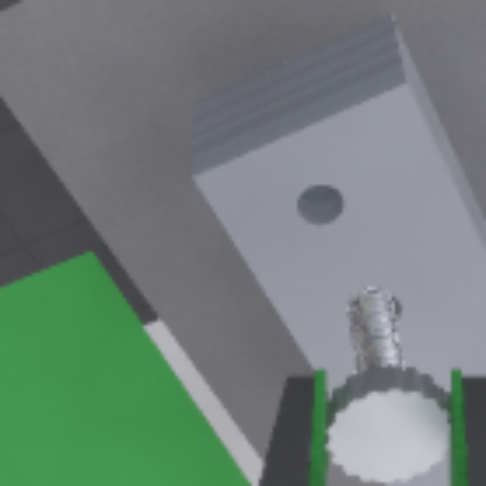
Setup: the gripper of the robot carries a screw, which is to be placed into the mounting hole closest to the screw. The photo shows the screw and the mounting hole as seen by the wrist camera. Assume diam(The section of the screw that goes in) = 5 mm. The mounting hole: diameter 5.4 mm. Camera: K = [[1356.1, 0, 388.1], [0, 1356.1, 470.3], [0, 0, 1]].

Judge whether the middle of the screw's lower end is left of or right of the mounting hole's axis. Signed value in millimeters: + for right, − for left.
4.0
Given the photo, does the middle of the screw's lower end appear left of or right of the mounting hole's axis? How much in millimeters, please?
Right, 4.0 mm
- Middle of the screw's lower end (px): (370, 305)
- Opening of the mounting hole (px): (320, 205)
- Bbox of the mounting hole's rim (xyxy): [297, 184, 344, 224]
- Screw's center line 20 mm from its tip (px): (389, 435)
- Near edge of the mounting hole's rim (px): (317, 184)
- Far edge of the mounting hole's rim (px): (323, 224)
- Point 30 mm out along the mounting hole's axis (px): (340, 373)
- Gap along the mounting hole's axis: 19.7 mm
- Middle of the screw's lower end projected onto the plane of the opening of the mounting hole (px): (354, 201)
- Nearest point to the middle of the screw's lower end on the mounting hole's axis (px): (332, 309)
